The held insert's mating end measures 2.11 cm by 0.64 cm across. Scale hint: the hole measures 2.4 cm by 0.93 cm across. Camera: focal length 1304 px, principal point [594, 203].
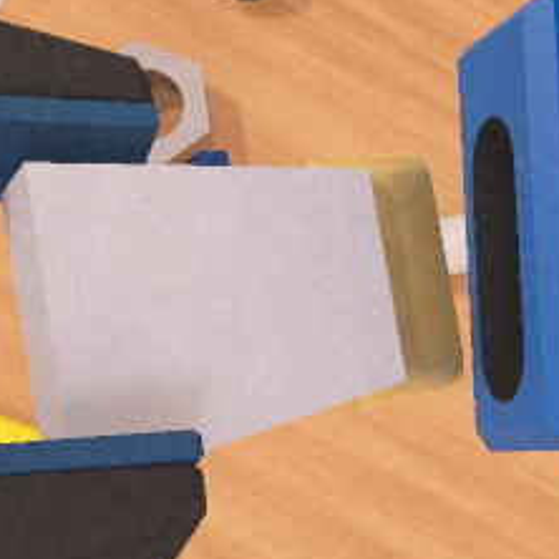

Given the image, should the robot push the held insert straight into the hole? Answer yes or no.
No. Tilt the held insert's rear end 8 degrees toward the top of the picture and 5 degrees away from the viewer, pivoting on its tip. Shift the held insert 7.4 mm toward the viewer. Then slide it straight in.

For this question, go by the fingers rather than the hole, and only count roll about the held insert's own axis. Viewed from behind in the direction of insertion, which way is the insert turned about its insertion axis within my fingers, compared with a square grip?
Clockwise

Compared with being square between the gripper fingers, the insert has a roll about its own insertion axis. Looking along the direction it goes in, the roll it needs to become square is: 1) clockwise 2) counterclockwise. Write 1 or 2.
2
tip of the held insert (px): [433, 269]
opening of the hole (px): [496, 258]
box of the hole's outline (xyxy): [471, 115, 524, 402]
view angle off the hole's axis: 67 degrees
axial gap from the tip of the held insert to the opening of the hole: 2.9 mm
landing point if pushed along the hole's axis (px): [464, 269]
